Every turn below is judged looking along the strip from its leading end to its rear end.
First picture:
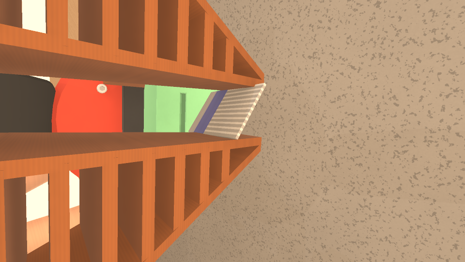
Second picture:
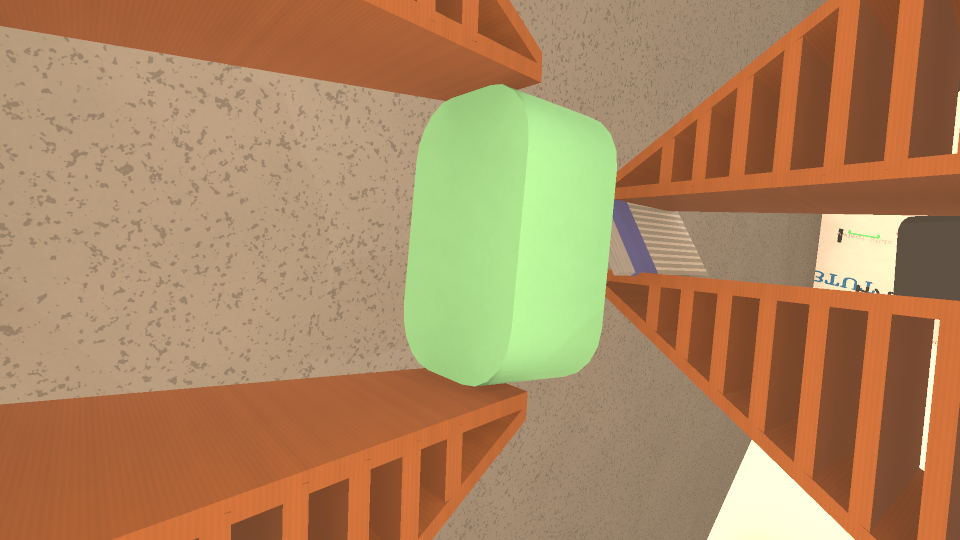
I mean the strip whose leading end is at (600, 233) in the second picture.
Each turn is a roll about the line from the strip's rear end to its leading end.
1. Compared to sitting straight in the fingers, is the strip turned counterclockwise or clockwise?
Counterclockwise
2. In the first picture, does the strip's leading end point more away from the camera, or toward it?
Away
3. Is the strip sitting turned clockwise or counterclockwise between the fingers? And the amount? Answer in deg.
Counterclockwise, 31°
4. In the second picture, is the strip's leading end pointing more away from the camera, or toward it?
Toward
